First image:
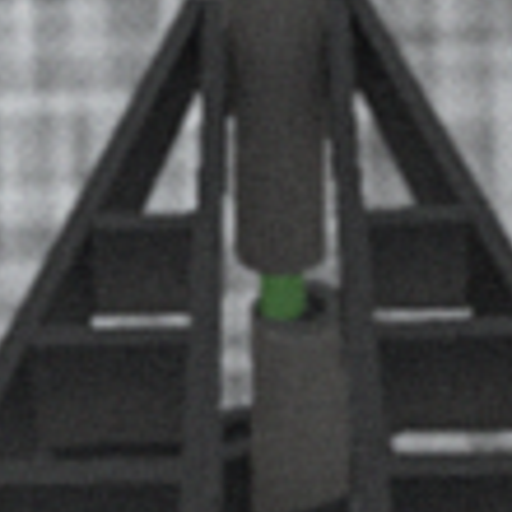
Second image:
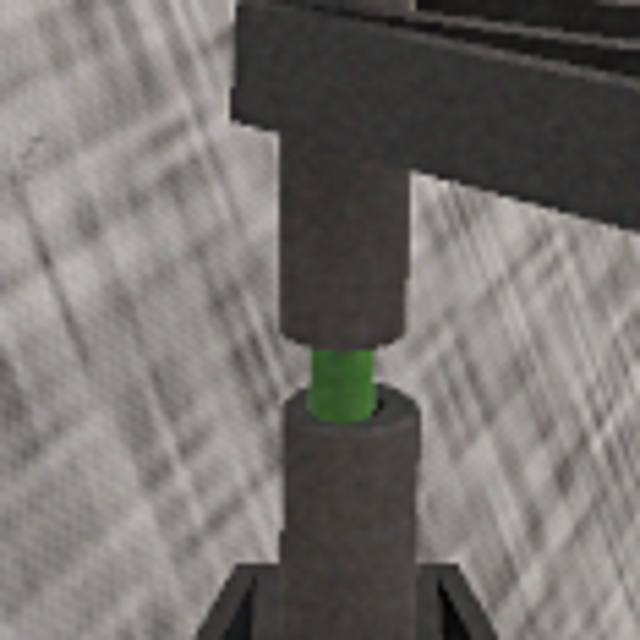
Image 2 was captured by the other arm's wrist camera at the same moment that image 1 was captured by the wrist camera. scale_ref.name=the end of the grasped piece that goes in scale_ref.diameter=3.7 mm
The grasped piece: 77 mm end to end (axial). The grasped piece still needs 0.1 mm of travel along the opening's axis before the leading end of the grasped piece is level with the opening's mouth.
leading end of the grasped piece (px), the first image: (281, 305)
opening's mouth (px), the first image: (301, 306)
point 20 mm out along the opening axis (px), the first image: (297, 77)
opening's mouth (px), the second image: (351, 404)
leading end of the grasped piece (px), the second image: (341, 411)
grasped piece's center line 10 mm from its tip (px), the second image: (344, 245)
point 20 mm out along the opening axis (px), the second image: (355, 69)
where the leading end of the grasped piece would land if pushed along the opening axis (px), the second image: (341, 413)
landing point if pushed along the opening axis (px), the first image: (281, 307)
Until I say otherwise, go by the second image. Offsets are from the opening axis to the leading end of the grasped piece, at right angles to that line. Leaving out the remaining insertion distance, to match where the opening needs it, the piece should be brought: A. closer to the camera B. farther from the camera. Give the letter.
B
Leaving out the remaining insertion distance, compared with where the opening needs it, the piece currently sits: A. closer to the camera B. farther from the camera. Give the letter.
A
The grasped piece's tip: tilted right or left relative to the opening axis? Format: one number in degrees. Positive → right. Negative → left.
0.0
